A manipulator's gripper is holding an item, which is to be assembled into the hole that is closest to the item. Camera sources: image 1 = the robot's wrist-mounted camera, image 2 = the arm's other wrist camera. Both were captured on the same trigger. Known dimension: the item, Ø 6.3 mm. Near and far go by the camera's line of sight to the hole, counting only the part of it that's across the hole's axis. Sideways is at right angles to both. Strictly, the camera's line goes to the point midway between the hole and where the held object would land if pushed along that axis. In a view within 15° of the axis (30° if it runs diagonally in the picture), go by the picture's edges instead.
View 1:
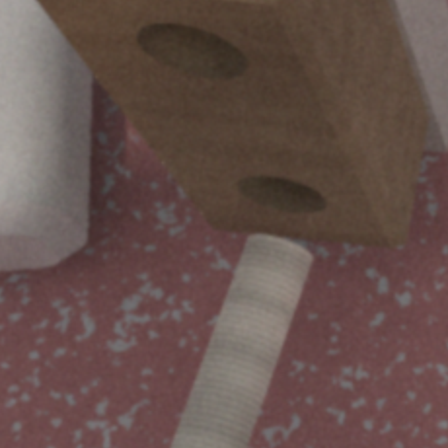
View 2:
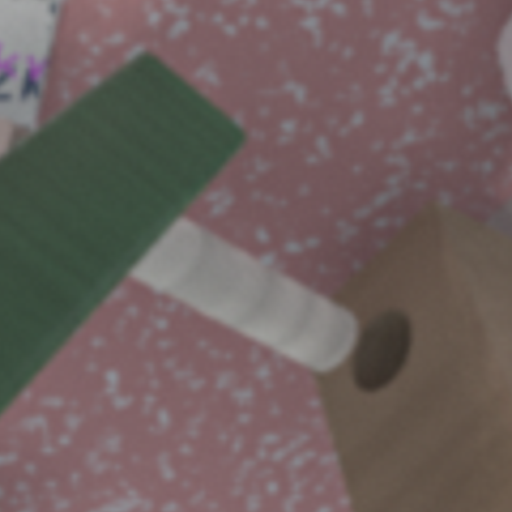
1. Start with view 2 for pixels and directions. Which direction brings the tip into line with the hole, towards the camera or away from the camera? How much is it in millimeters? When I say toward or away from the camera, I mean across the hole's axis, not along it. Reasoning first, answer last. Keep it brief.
View 2: tip at (331, 340), hole at (381, 349)
View 1: tip at (280, 248), hole at (282, 195)
Let g be the gap along the axis, d the offset away from view 2's camera, and s the offset downward in view 2
s ≈ 0.9 mm
In view 2 it looks 4.9 mm out along the axis: 0.79 g + 0.62 d = 4.9
In view 1 it looks 0.9 mm across the axis (right is positive): 0.81 d + 0.59 s = 0.9
Solving: g = 5.8 mm, d = 0.5 mm
Answer: towards, 0.5 mm
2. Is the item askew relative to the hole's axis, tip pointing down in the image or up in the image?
down
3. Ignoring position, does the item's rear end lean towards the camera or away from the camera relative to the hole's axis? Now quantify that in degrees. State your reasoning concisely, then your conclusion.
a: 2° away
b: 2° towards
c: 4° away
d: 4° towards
If it were straight, the item would be seen about 54° from end-on
It's seen about 50° from end-on
Its rear end leans 54 - 50 = 4° towards the camera, so its tip points away from the camera
Answer: d
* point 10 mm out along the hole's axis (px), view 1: (261, 286)
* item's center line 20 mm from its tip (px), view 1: (212, 437)
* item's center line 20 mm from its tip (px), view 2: (179, 258)
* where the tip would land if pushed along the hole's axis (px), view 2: (375, 356)
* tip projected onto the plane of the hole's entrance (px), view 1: (292, 196)
